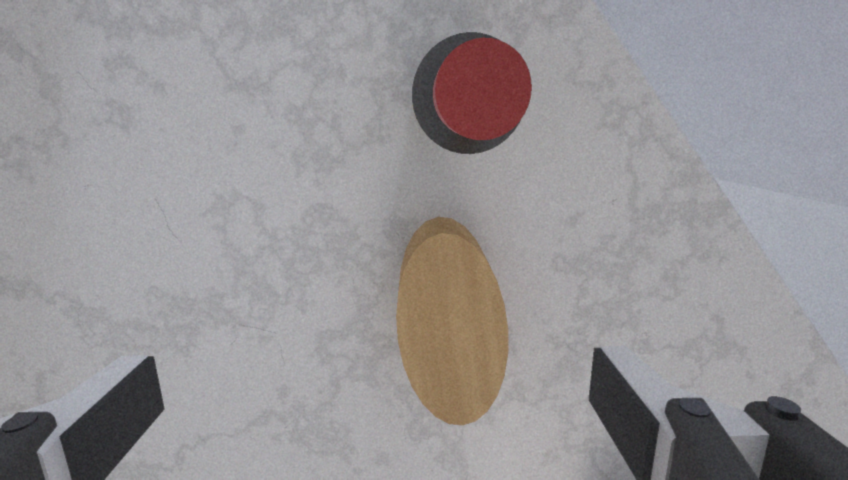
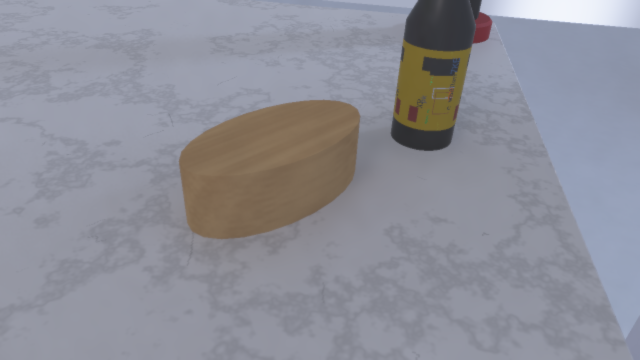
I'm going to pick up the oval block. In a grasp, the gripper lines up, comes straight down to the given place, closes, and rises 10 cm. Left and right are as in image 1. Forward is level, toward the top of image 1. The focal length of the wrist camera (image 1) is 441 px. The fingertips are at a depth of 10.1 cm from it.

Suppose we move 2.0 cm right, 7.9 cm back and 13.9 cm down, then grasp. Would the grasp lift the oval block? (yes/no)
yes

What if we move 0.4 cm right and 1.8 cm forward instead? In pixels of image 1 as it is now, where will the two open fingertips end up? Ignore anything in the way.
(163, 308) and (615, 299)

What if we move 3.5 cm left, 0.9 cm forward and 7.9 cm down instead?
(179, 245) and (428, 240)
